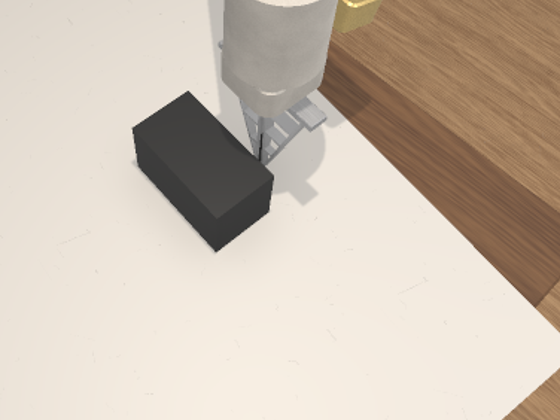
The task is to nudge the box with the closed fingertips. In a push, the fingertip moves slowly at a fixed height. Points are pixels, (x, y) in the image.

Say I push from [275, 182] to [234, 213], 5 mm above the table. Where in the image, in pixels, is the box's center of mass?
[202, 171]

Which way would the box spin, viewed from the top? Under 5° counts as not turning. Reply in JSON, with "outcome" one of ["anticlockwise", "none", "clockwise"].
{"outcome": "clockwise"}
